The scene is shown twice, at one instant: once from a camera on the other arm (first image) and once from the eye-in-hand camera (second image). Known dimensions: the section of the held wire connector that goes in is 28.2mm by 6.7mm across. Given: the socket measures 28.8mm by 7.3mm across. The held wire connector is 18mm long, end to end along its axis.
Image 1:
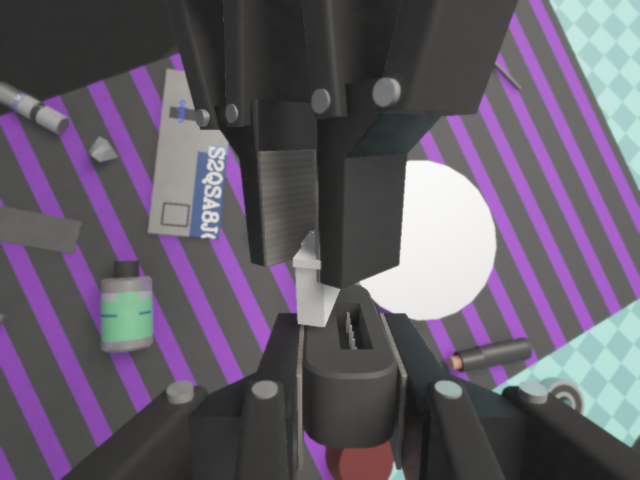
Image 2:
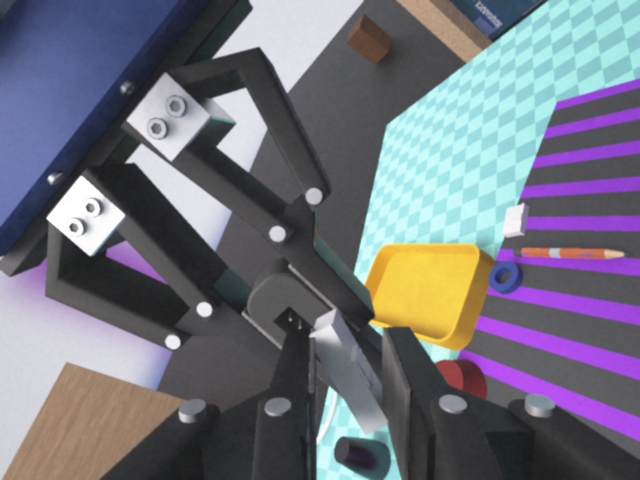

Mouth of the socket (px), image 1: (351, 323)
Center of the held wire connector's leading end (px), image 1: (324, 297)
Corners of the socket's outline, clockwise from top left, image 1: (334, 303), (359, 303), (373, 349), (340, 349)
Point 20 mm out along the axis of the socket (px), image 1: (352, 246)
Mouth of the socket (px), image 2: (315, 343)
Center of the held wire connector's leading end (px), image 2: (350, 353)
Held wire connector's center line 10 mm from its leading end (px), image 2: (349, 367)
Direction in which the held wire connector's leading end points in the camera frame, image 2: [0.12, -0.10, 0.99]
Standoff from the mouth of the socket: 3.7 mm
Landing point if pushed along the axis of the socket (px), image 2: (349, 347)
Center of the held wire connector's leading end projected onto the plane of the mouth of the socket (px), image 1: (324, 310)
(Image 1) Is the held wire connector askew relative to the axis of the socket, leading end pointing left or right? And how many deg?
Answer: 1 degree right
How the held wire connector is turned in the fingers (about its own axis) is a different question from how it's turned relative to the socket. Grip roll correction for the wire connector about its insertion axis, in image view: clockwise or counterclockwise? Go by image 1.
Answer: clockwise
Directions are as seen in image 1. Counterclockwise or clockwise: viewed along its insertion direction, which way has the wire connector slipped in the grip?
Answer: It has slipped counterclockwise in the grip.
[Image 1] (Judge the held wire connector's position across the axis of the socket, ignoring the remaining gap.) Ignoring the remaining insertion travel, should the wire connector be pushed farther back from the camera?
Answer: No.
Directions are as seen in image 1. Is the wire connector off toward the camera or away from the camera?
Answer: away from the camera
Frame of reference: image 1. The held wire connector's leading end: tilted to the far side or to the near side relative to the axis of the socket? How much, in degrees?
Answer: 10 degrees to the far side
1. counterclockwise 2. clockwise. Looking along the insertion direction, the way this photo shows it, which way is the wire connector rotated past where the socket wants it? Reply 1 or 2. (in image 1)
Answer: 2
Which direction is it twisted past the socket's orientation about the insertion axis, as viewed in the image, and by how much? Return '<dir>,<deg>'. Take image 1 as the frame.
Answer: clockwise,15
